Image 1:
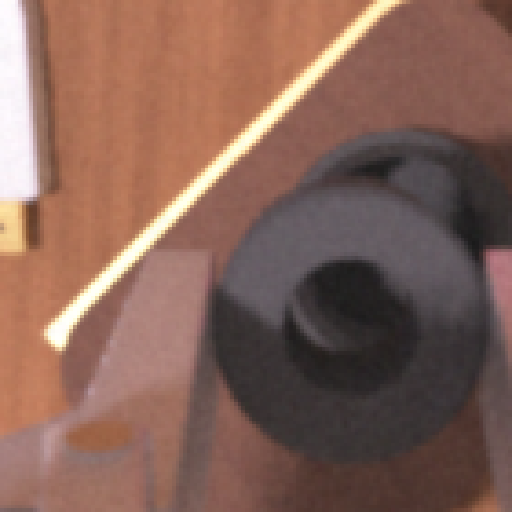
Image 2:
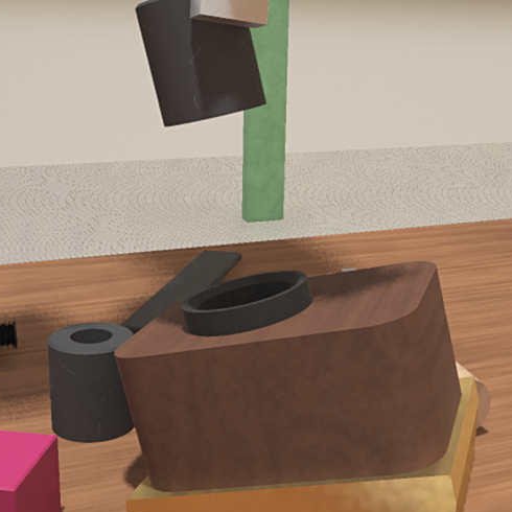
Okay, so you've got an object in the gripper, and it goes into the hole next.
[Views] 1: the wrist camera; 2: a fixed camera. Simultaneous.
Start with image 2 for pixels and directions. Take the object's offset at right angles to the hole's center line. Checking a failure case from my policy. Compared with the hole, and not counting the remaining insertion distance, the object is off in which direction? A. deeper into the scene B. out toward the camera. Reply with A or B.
B
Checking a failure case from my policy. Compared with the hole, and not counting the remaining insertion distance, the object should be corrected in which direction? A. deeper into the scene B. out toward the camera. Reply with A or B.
A
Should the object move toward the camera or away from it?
away
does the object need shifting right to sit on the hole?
no
